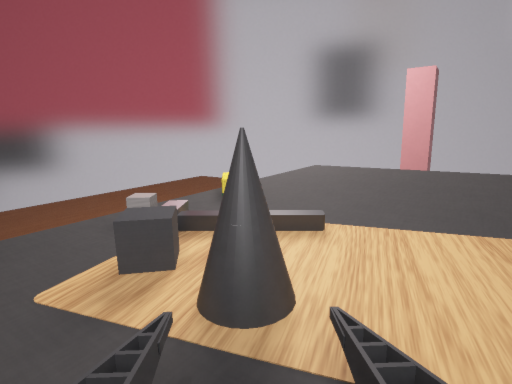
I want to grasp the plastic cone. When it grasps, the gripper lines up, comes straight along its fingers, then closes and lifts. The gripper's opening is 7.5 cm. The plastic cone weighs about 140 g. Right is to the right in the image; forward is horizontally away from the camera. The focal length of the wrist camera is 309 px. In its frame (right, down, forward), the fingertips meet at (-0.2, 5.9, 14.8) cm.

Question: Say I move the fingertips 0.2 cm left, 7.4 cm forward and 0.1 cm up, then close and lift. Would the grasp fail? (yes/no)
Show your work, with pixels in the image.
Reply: Open fingertips: (197, 254) and (302, 251)
Their height above the table: 3.2 cm
Way in: clear.
The fingers overlap it by 3.2 cm from their tips.
Width at the pads: 5.3 cm
Once gripped, the pads press on it about 15° from head-on.
Weight: about 140 g
Center of mass: (245, 257)
The pads can hold that.
Answer: no

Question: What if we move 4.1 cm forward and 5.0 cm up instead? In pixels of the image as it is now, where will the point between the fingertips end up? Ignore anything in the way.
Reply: (250, 194)

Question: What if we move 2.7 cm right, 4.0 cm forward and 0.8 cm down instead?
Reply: (297, 287)
